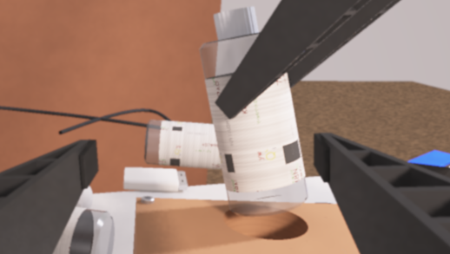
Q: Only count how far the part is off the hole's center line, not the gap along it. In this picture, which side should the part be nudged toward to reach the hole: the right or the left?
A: It should be nudged toward the left.

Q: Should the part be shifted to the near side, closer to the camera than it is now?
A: Yes

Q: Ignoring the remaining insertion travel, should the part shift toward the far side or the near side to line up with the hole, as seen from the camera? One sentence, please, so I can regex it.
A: It should shift toward the near side.

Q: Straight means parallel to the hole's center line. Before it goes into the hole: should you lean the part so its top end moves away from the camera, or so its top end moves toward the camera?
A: toward

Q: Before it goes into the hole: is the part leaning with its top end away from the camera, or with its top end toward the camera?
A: away

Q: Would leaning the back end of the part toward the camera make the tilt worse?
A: No

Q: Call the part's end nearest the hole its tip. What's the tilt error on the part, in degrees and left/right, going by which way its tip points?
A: 16° right

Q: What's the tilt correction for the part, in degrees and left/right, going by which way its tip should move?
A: 16° left
